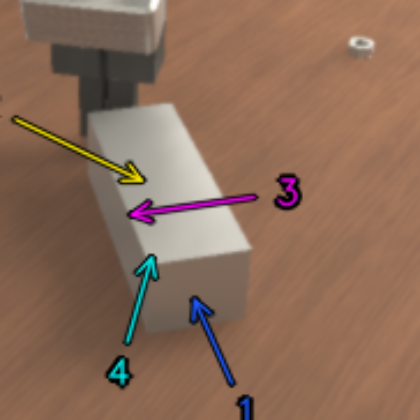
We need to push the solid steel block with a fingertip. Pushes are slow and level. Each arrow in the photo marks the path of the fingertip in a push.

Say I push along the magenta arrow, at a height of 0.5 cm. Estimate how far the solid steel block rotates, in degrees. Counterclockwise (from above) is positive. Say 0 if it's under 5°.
43
